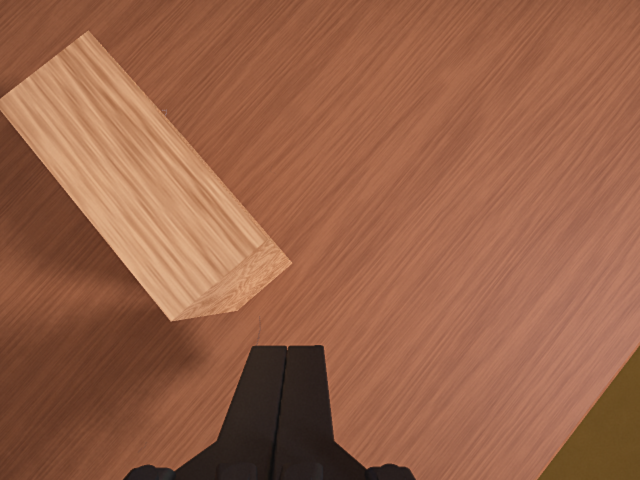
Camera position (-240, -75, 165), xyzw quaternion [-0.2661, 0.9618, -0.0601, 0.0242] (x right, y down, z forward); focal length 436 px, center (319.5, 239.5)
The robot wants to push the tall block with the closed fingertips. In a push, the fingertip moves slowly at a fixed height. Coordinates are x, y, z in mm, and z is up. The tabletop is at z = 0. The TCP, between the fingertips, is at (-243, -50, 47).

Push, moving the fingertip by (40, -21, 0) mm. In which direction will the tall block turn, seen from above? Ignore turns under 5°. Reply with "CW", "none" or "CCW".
none
